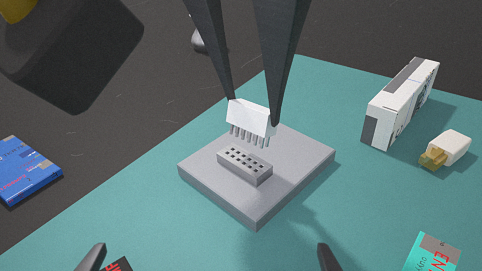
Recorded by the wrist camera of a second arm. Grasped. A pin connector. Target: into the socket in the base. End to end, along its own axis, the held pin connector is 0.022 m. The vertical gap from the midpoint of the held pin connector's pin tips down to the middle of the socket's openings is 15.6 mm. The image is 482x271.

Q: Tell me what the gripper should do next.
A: Swing the pin connector's upper end 10.4° left and 18.0° to the near side, pivoting on its leading end. Shift the pin connector 3.2 mm left. Then guide it straight in.
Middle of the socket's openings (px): (243, 159)
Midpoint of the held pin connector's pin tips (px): (248, 140)
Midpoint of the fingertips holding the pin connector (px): (253, 114)
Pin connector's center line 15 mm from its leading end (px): (252, 117)
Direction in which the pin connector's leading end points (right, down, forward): [-0.15, 0.94, 0.32]
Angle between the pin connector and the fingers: 28.4°
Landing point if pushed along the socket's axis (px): (248, 159)
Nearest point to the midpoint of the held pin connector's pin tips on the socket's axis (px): (243, 140)
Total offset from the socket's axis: 3.2 mm
